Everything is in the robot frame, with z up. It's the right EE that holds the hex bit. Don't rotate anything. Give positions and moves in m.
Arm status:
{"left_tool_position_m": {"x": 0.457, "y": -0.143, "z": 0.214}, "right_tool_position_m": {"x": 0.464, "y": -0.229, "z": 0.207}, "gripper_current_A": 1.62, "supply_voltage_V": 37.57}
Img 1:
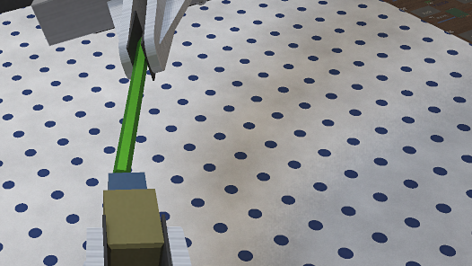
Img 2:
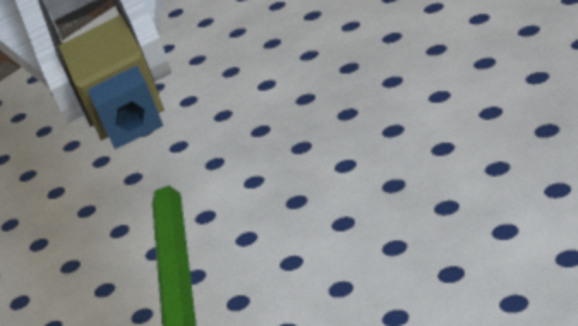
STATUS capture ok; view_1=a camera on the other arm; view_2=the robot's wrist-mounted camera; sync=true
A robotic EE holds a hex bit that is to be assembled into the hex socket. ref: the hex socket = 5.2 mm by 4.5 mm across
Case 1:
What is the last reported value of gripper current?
1.62 A
